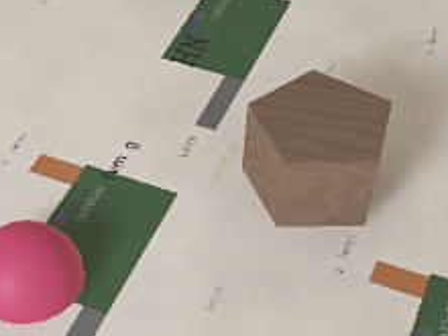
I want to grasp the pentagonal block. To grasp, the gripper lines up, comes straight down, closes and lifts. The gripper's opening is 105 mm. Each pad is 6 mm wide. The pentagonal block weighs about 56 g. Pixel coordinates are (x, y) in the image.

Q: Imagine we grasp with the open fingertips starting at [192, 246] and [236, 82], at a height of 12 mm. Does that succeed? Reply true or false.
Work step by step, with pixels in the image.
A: Way in: clear.
Between the pads: nothing. They close 7 mm to the side of it.
Answer: false
